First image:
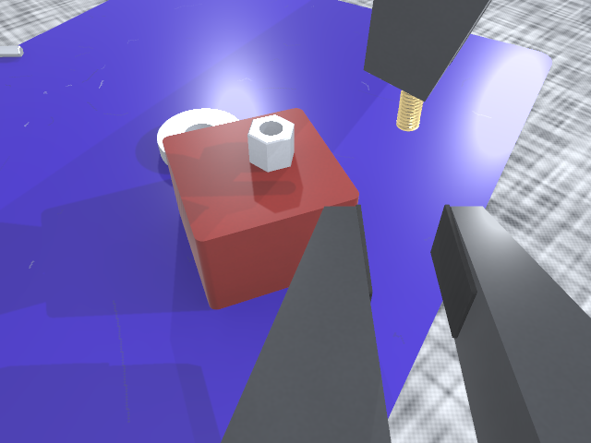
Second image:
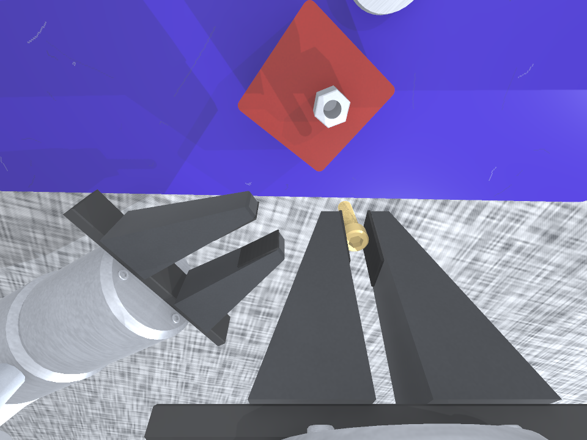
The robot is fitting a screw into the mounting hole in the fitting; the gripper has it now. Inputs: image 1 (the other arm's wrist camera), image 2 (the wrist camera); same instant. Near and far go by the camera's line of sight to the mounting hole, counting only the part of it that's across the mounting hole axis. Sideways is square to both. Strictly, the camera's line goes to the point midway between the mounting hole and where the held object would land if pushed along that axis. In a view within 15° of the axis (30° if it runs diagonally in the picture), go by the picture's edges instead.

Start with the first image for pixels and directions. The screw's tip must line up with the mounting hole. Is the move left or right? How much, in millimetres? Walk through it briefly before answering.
Tip at [407, 125], mounting hole at [271, 128]
Gap along the axis ≈ 10.6 mm
Pushed straight in, it lands at [400, 156]
Its miss has a component of 131.3 px right
Scale that way ≈ 3.51 px/mm
Offset = 131.3 / 3.51 = 37.4 mm
Answer: Left, 37.4 mm
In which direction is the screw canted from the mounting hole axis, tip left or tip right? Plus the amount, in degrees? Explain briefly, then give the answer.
Tip at [407, 125]
10 mm back along its center line: [413, 91]
If it were straight, that would be at [414, 91]
The difference has a component of 1.4 px left
At about 4.11 px/mm, that's 1.4 / 4.11 = 0.3 mm
Its tail end leans asin(0.3 / 10) = 2° that way, so its tip points right
Answer: Right, 2 degrees
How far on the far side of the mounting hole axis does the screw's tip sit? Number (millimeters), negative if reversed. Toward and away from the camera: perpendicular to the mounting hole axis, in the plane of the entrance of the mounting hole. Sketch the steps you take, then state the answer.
The first image: tip at [407, 125], mounting hole at [271, 128]
The second image: tip at [344, 206], mounting hole at [332, 109]
Let g be the gap along the axis, d the offset away from the first image's camera, and s the offset to the right in the first image
s ≈ 37.4 mm
In the first image it looks -0.2 mm out along the axis: 0.8 g + 0.59 d - 0.09 s = -0.2
In the second image it looks -14.9 mm across the axis (right is positive): 0.99 d - 0.17 s = -14.9
Solving: g = 10.3 mm, d = -8.6 mm
Answer: -8.6
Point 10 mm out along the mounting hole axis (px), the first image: [270, 98]
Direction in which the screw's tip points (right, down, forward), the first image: [0.03, 0.69, 0.73]
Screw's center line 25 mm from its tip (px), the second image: [355, 239]
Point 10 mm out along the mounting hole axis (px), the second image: [335, 115]
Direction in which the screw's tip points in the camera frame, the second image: [0.00, -0.51, 0.86]
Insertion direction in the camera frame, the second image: [0.00, -0.54, 0.84]
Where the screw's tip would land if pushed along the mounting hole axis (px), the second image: [341, 195]
